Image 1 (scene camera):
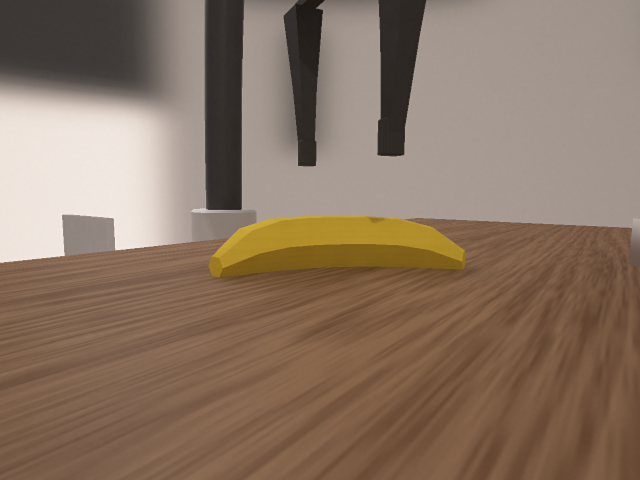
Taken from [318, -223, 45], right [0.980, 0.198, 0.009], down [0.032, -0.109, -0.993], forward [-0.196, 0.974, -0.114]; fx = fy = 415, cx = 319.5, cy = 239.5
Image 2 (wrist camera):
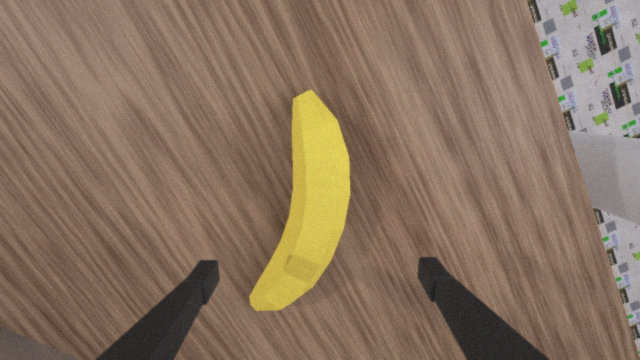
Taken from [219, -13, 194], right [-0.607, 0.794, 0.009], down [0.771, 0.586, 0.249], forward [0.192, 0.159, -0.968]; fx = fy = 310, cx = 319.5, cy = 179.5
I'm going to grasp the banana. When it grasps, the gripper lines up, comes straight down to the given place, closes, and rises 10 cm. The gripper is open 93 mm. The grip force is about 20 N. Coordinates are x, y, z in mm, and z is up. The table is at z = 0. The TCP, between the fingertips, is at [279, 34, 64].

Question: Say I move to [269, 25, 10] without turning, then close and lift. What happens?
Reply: It's held firmly, and lifts cleanly.
